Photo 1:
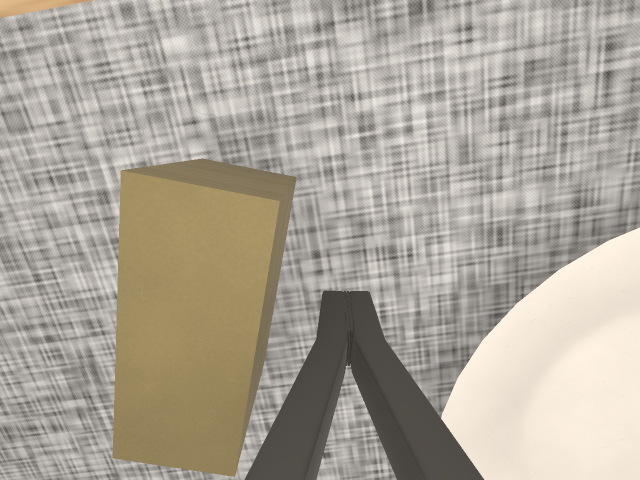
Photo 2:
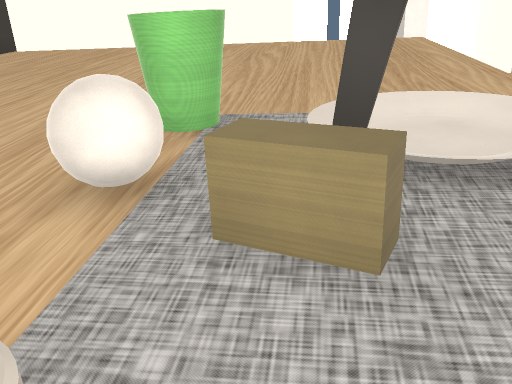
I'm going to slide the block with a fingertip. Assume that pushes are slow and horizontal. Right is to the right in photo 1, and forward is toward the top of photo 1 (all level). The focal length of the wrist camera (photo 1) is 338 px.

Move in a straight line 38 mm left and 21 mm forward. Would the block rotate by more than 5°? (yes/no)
yes

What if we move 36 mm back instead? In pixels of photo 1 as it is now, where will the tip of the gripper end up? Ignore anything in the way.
(343, 385)

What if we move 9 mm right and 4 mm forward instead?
(369, 299)

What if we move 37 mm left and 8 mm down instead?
(254, 298)
